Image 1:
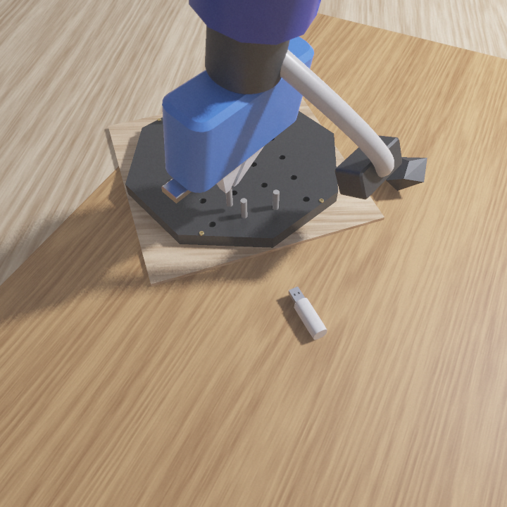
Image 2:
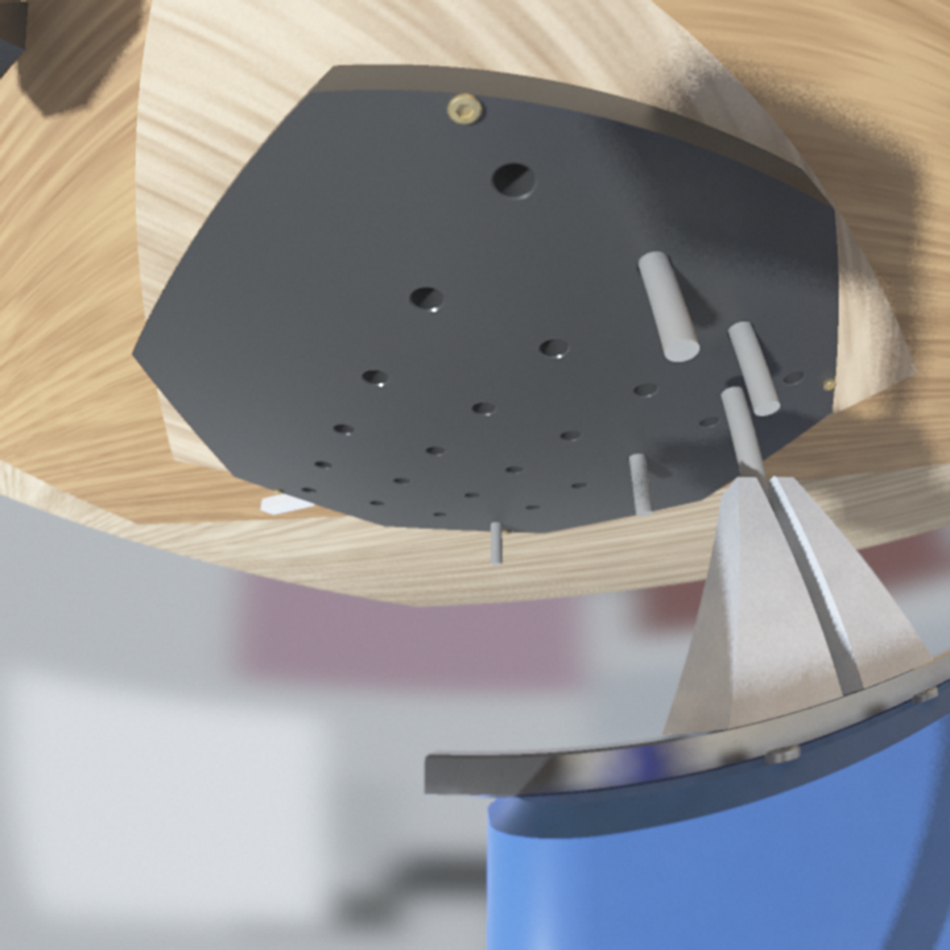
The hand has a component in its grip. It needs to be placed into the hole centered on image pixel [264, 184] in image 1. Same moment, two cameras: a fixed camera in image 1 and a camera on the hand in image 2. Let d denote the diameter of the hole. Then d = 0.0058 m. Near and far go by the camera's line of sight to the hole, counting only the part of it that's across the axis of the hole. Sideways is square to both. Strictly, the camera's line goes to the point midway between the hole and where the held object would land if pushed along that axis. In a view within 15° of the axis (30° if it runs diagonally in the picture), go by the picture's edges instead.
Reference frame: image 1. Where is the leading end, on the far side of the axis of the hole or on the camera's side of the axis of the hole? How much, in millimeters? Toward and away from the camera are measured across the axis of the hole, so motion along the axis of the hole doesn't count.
28.3 mm to the camera's side
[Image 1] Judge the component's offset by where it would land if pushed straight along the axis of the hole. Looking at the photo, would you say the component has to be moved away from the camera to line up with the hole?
Yes
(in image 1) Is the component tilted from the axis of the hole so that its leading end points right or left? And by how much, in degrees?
0 degrees
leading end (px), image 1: [229, 204]
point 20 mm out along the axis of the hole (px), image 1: [264, 168]
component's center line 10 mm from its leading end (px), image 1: [229, 196]
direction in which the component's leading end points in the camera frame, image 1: [0.01, 0.60, 0.80]
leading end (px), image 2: [732, 393]
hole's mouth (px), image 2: [554, 349]
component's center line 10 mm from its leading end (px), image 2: [743, 433]
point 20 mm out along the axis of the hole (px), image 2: [562, 436]
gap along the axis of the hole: 6.4 mm
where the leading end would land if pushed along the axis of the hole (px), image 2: [725, 369]
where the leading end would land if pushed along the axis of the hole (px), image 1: [230, 209]
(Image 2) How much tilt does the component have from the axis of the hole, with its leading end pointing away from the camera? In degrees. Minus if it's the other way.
0
